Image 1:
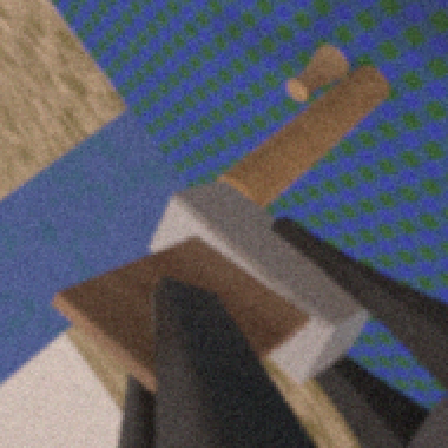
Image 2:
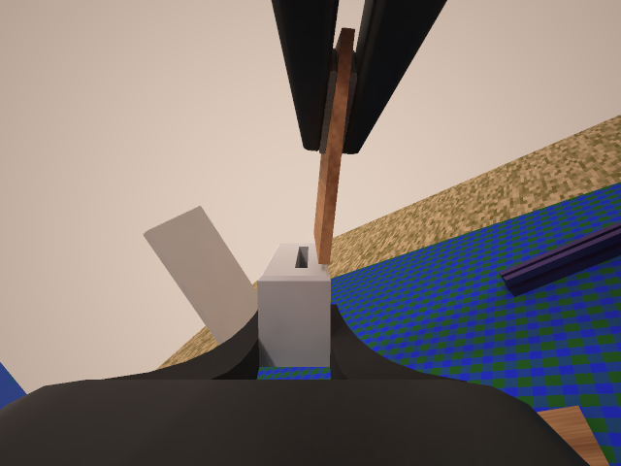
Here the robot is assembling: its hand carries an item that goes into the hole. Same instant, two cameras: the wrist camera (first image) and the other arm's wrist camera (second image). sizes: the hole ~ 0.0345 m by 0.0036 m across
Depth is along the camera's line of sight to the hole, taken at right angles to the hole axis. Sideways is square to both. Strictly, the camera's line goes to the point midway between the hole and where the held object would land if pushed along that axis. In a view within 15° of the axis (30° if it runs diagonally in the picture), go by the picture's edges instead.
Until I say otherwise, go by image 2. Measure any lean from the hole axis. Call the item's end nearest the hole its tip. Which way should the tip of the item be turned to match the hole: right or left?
Right

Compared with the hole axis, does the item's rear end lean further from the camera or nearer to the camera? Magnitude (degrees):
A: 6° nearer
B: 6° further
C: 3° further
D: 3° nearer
A

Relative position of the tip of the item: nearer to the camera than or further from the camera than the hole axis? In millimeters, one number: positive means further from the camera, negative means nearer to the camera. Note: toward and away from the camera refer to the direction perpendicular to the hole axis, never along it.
-5

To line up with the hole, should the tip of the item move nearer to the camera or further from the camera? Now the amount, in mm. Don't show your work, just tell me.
Further, 5 mm
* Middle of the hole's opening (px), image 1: [233, 280]
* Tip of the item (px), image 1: [249, 279]
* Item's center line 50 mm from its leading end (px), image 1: [137, 341]
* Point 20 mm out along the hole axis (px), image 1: [185, 300]
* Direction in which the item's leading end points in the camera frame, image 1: [0.59, -0.05, 0.81]
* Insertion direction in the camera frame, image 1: [0.69, -0.08, 0.72]
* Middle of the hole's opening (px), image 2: [302, 255]
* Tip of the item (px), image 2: [320, 246]
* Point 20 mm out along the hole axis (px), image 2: [302, 195]
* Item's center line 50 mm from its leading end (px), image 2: [337, 77]
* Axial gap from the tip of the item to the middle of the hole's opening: 4 mm
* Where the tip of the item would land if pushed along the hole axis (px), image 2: [320, 258]
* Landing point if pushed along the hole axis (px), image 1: [258, 275]

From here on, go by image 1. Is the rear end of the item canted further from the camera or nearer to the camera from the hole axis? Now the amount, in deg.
Nearer, 8°
